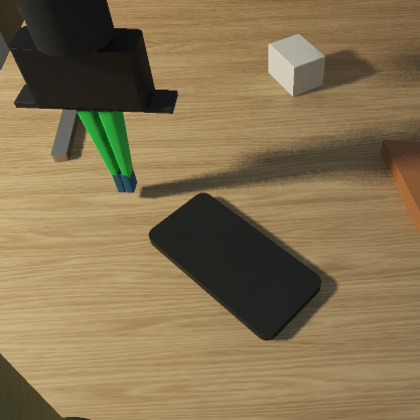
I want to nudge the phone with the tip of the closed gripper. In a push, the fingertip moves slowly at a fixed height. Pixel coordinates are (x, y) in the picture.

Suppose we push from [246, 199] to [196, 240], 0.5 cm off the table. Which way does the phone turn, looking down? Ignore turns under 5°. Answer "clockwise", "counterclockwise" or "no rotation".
counterclockwise

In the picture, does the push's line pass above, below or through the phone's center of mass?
Above it

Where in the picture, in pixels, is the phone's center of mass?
[232, 259]

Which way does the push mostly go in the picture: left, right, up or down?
left
